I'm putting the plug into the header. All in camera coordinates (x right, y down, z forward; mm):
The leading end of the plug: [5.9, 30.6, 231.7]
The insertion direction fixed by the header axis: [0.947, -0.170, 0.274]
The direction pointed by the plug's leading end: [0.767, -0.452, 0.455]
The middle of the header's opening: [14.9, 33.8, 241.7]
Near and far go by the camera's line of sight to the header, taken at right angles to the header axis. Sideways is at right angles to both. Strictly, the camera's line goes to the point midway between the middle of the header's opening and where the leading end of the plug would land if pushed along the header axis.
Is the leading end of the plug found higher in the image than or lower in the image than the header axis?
Higher
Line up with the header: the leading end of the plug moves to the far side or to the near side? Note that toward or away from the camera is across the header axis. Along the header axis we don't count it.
Far side
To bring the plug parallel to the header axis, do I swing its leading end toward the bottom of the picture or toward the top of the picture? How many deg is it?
Down, 20°
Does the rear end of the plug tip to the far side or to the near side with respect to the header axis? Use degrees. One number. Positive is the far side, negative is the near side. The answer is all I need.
-10
